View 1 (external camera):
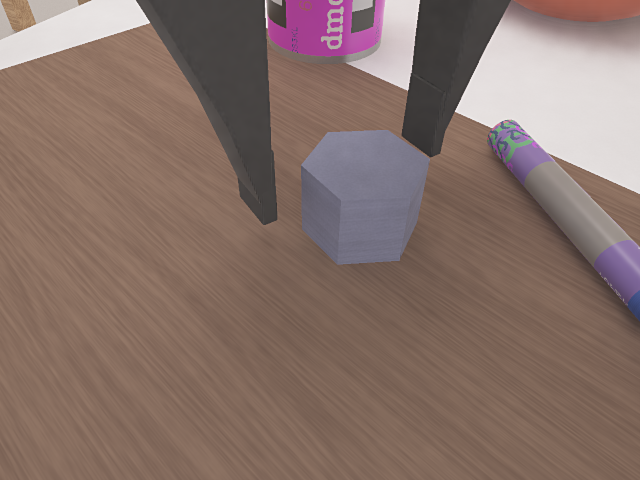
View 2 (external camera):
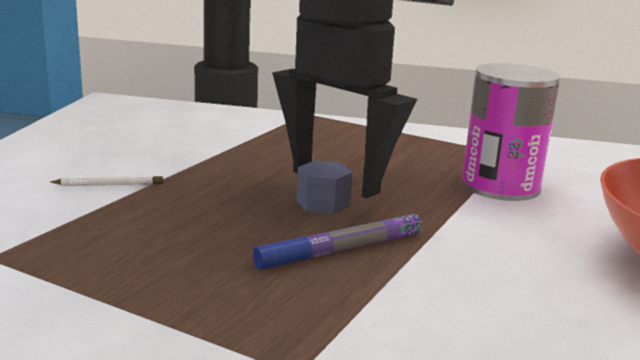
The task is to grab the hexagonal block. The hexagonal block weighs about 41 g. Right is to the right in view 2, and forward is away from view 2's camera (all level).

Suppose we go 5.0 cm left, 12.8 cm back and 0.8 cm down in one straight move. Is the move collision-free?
No.
